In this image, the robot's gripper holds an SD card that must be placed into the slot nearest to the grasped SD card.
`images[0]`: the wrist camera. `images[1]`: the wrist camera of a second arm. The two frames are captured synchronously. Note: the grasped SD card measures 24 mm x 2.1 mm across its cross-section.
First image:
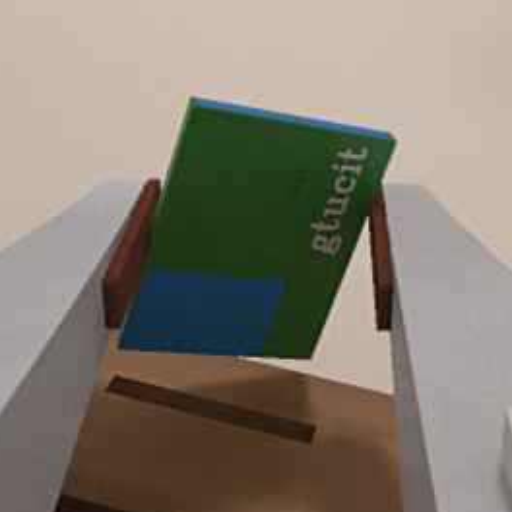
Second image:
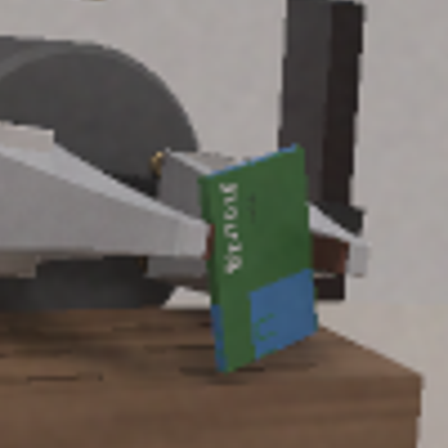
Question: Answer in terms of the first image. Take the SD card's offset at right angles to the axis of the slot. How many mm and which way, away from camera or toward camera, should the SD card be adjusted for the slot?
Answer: 4.9 mm toward the camera.
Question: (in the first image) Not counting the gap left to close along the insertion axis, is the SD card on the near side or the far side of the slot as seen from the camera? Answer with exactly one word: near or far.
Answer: far
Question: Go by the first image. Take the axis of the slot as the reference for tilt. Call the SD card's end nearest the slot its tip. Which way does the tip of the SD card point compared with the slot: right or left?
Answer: Left
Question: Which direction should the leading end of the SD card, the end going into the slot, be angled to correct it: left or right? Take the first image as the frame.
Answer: right
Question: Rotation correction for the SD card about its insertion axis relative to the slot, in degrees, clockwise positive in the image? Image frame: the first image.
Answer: +26
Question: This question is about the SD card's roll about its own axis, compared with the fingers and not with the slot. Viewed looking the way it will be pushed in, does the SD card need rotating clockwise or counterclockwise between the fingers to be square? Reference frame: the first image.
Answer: clockwise
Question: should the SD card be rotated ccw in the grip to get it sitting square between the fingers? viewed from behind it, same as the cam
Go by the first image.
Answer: no
